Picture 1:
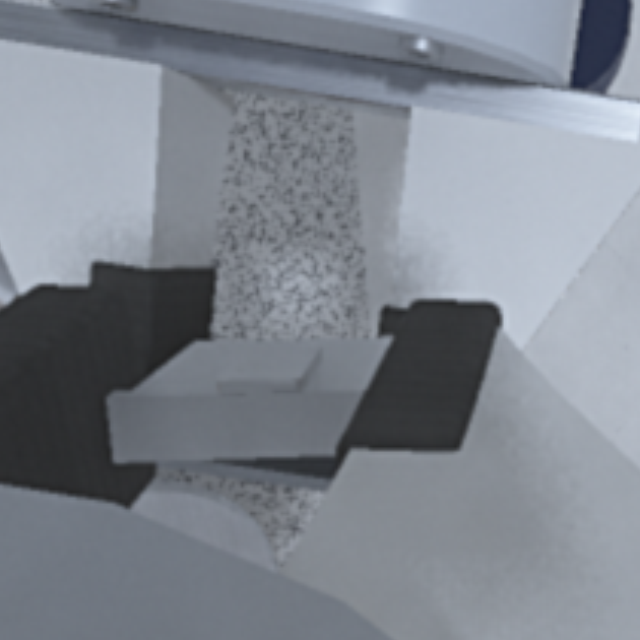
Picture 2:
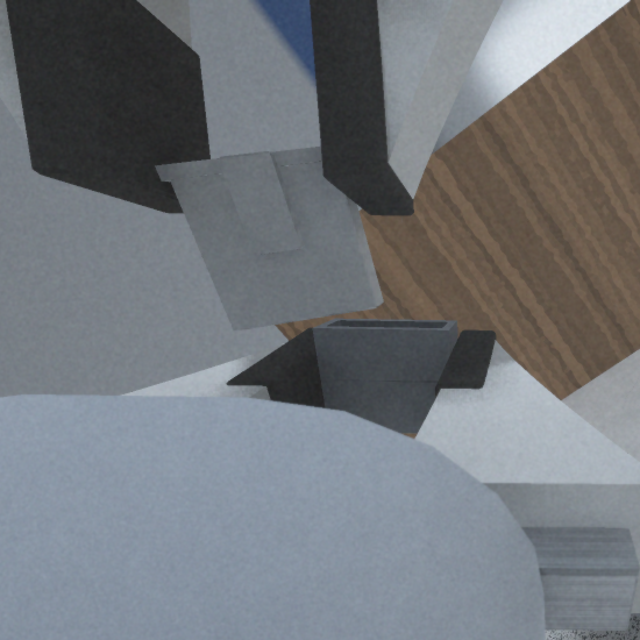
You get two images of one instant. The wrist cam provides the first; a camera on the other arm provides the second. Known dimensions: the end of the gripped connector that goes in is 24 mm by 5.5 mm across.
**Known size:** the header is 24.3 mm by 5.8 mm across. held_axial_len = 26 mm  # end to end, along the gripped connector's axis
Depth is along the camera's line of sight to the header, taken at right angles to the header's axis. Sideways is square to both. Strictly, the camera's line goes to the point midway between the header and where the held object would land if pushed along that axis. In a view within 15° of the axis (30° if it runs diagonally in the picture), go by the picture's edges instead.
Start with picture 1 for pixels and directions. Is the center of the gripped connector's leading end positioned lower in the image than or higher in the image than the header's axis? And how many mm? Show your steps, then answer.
Leading end at (305, 361), header at (239, 444)
Gap along the axis ≈ 4.3 mm
Pushed straight in, it lands at (316, 353)
Its miss has a component of 91.5 px toward the top of the picture
Scale that way ≈ 7.99 px/mm
Offset = 91.5 / 7.99 = 11.5 mm
Final answer: 11.5 mm higher

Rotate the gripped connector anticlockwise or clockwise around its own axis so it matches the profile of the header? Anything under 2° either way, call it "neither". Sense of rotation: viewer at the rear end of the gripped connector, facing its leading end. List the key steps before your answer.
Across its leading end, its midline runs from (195, 364) to (411, 359)
Matched to the header, that would run from (195, 349) to (410, 373)
So it's rolled about 8° anticlockwise
Final answer: Clockwise

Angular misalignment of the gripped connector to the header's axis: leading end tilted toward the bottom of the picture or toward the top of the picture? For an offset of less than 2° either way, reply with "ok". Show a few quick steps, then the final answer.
Leading end at (305, 361)
20 mm back along its center line: (272, 408)
If it were straight, that would be at (238, 411)
The difference has a component of 2.0 px toward the top of the picture
At about 10.11 px/mm, that's 2.0 / 10.11 = 0.2 mm
Its rear end leans asin(0.2 / 20) = 1° that way, so its leading end points toward the bottom of the picture
Final answer: ok

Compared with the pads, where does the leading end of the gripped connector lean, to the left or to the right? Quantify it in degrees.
8° left

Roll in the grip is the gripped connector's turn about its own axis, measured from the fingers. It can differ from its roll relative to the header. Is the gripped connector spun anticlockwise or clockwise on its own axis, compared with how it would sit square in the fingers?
Anticlockwise

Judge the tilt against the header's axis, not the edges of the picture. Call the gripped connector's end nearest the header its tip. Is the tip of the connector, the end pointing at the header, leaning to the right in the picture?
No

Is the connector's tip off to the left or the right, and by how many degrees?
The left, 9°

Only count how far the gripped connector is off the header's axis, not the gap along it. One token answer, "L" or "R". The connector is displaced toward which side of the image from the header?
R
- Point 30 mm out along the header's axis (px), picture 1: (115, 547)
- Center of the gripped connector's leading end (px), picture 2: (312, 316)
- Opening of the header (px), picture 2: (388, 324)
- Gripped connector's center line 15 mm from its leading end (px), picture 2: (282, 229)
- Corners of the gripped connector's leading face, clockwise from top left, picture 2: (232, 332), (250, 324), (384, 302), (377, 308)
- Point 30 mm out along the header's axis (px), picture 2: (374, 171)
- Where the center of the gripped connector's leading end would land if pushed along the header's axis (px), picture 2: (316, 339)
